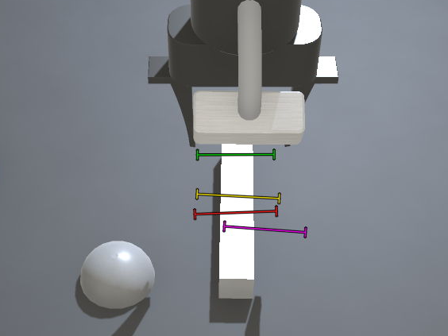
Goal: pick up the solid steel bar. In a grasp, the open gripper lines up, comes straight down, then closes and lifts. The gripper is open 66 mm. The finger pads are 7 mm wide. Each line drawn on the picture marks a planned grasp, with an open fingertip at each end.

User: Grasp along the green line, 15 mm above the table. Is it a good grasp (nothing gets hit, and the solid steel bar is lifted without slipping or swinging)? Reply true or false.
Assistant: false
